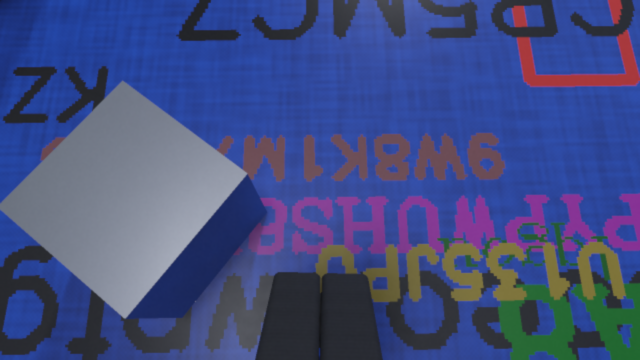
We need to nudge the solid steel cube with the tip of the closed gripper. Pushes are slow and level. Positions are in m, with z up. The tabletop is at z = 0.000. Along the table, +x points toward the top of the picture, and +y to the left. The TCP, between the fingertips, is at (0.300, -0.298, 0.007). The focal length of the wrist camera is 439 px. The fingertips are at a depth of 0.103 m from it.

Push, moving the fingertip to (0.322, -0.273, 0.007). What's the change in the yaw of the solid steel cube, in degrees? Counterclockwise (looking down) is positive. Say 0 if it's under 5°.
26

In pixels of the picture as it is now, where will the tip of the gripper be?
(219, 224)
